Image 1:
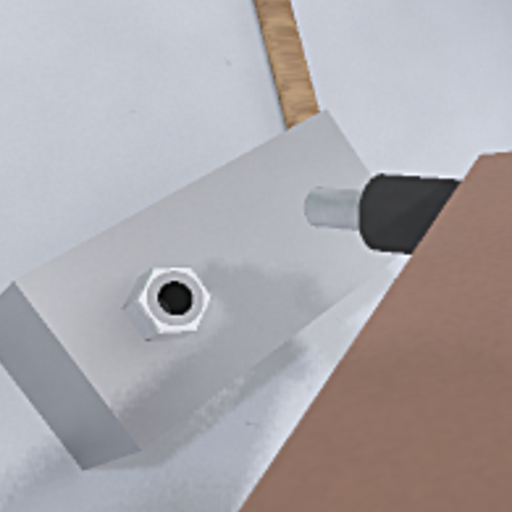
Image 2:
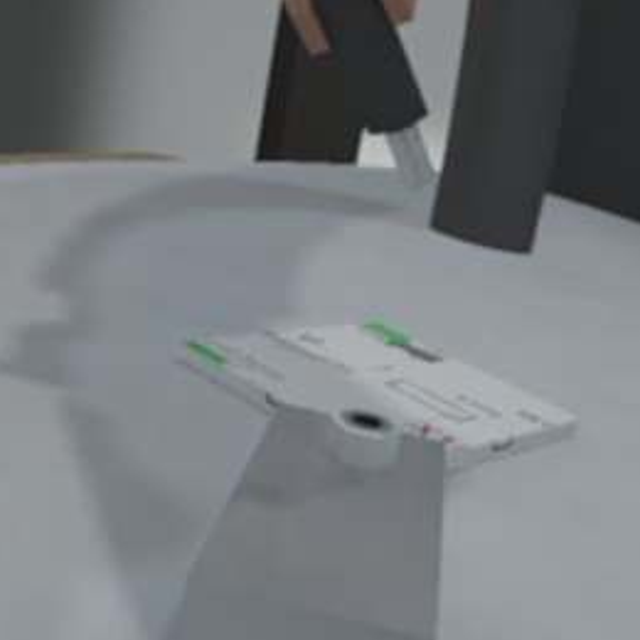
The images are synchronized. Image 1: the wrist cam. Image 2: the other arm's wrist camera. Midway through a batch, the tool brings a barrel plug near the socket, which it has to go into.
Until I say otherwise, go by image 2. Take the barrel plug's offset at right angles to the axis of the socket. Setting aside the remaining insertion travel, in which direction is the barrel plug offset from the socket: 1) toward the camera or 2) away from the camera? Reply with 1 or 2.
1

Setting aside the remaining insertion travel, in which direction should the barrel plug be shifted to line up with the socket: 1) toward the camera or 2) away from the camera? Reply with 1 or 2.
2

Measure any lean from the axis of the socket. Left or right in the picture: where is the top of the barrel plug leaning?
Left

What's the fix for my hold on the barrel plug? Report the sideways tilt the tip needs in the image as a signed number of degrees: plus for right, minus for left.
-30°

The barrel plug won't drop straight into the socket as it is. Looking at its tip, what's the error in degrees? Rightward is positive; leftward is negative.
+30°

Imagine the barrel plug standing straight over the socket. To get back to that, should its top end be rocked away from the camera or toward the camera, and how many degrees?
Away from the camera, 13 degrees.

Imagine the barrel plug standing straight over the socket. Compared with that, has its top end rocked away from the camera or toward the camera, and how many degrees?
Toward the camera, 13 degrees.

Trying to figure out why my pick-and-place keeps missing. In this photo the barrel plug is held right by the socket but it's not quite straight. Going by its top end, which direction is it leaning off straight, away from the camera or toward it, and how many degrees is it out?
Toward the camera, 13°
